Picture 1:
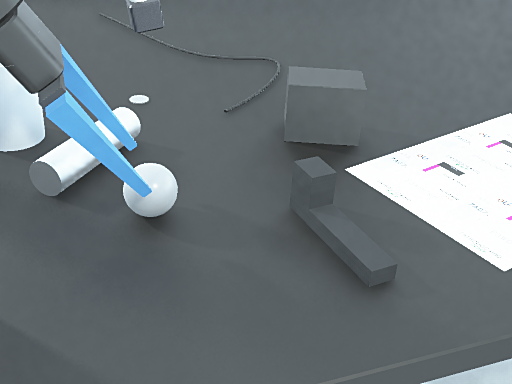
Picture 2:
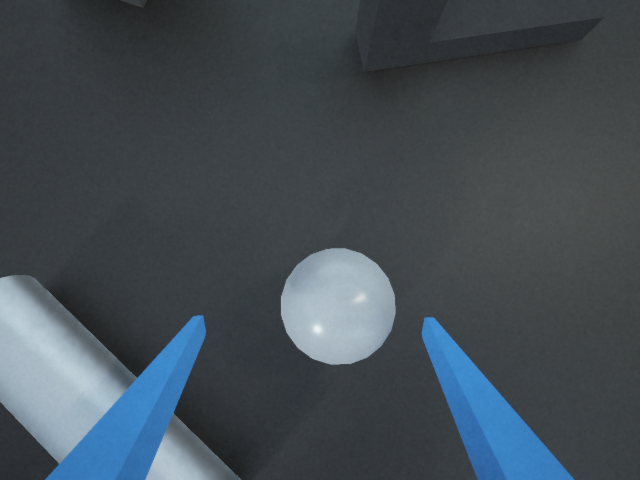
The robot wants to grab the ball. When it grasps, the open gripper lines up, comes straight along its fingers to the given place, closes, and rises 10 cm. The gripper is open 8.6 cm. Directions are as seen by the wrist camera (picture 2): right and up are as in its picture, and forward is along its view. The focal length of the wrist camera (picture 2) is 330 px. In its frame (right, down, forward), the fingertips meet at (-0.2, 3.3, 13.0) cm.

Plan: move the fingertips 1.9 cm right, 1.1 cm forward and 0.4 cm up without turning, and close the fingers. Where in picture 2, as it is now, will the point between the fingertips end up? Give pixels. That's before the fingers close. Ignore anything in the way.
(359, 308)

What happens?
It's held firmly, and lifts cleanly.

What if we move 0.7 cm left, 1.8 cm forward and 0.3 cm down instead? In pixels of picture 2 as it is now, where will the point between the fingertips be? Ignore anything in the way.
(298, 320)

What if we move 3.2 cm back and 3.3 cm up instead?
(312, 240)
